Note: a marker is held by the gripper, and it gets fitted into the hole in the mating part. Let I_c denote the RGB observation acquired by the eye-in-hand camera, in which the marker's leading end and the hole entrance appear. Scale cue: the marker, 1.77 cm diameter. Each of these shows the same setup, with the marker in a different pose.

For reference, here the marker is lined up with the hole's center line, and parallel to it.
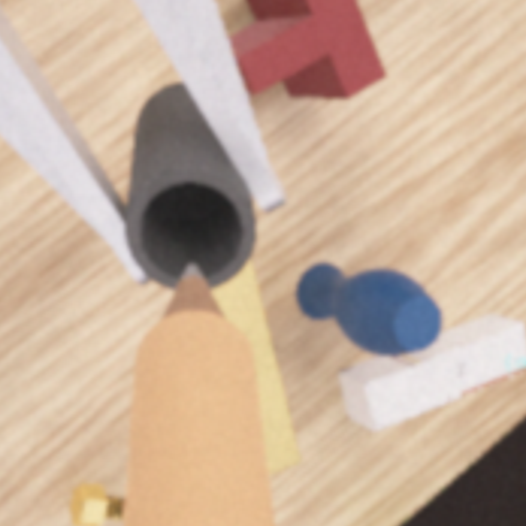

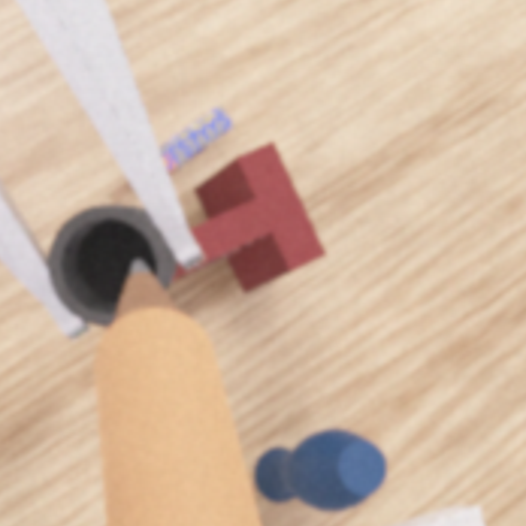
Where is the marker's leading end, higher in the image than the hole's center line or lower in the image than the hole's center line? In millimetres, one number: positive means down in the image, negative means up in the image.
-1.9
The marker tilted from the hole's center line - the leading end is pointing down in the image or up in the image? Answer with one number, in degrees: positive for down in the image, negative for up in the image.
-20
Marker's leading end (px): [138, 265]
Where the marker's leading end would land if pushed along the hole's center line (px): [149, 256]
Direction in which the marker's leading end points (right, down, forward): [-0.18, -0.51, 0.84]

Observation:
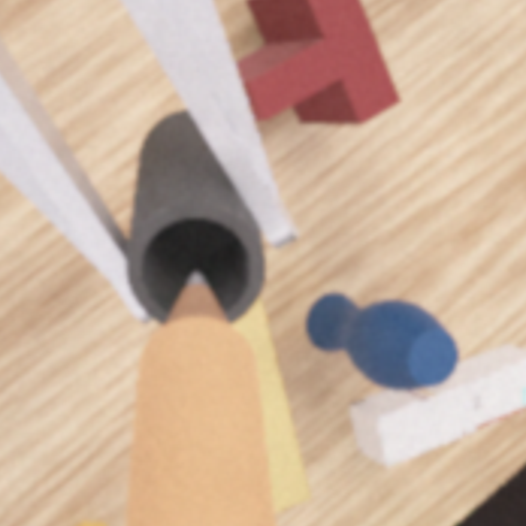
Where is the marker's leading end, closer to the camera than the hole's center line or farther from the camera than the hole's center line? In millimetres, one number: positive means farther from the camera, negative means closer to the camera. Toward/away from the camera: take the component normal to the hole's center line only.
0.5
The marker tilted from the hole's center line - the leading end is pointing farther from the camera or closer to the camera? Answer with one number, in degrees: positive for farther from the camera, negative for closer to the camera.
0
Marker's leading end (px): [196, 278]
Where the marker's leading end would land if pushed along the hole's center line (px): [196, 272]
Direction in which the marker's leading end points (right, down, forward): [-0.08, -0.49, 0.86]

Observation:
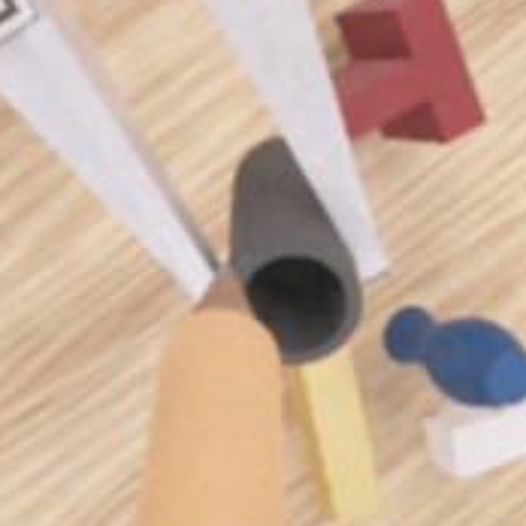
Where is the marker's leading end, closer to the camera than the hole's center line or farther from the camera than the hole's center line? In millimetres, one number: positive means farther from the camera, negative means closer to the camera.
-8.4
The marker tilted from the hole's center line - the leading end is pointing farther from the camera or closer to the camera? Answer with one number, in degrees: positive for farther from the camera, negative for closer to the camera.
0
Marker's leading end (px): [225, 267]
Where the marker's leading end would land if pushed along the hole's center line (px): [225, 261]
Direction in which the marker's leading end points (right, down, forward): [-0.03, -0.51, 0.86]

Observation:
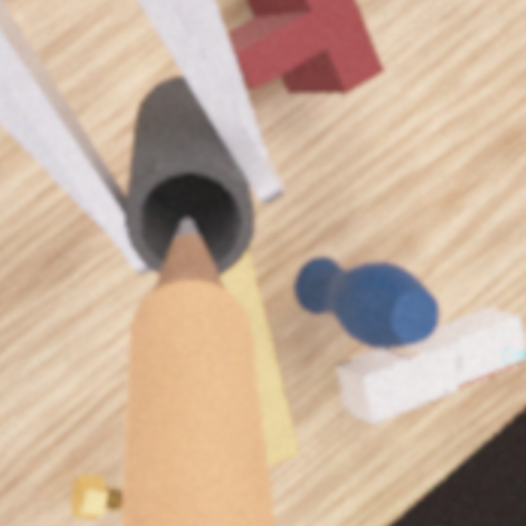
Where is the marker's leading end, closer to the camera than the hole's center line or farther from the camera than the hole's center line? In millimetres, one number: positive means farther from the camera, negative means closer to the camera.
-8.2
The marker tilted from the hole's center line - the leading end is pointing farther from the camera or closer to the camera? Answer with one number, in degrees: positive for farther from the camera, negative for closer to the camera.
-5
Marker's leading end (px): [186, 223]
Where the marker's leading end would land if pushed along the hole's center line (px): [186, 180]
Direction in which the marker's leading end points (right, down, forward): [-0.10, -0.58, 0.81]
